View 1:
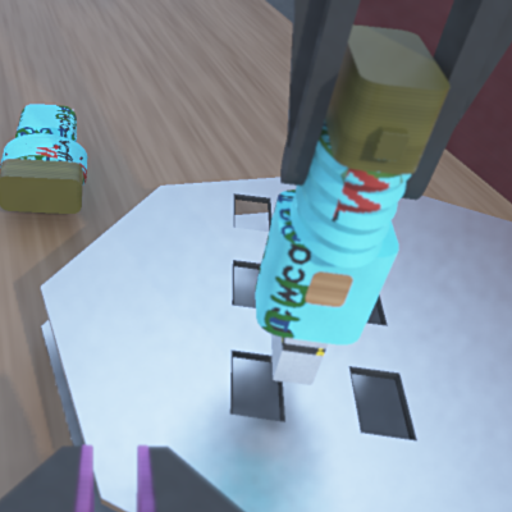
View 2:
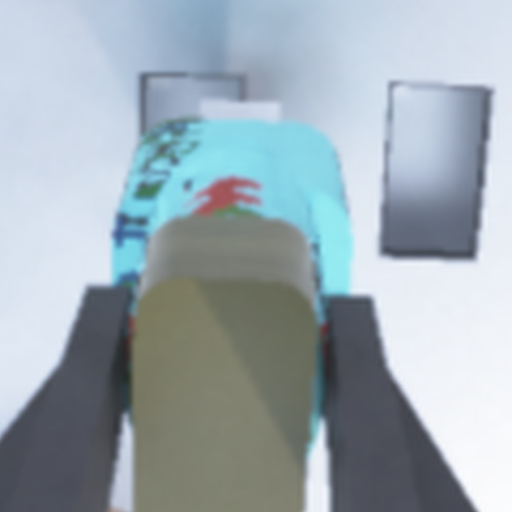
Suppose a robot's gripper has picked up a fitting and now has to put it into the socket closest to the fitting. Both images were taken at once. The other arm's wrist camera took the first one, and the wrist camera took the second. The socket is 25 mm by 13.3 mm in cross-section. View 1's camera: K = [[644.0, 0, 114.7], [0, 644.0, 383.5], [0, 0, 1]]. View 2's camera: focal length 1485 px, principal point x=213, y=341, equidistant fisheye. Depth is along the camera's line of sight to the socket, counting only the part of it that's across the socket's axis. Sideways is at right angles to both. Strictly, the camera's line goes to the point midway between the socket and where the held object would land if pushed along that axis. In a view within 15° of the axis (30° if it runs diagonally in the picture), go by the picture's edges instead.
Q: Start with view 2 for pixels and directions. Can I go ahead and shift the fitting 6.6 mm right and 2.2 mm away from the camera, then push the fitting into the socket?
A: No. That move goes the wrong way. Move the fitting 6.6 mm left and 2.2 mm away from the camera. Then push it straight in.
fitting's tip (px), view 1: x=289, y=356
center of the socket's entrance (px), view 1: x=256, y=384
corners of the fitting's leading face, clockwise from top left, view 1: x=270, y=330, x=304, y=334, x=310, y=385, x=273, y=380
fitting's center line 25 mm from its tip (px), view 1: x=315, y=281
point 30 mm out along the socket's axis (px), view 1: x=282, y=298
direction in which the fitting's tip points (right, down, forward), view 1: [-0.06, 0.71, 0.70]
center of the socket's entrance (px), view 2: x=190, y=164
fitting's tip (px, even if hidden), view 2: x=237, y=177
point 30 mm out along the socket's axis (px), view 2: x=179, y=240
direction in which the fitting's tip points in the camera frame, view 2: [0.03, -0.42, 0.91]
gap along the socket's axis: 10.3 mm
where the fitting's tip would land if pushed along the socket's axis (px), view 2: x=239, y=154
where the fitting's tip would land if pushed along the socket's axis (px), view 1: x=280, y=383
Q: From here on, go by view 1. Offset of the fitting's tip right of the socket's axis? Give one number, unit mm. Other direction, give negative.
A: 6.2
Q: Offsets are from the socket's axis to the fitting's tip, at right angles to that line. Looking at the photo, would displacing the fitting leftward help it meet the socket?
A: Yes
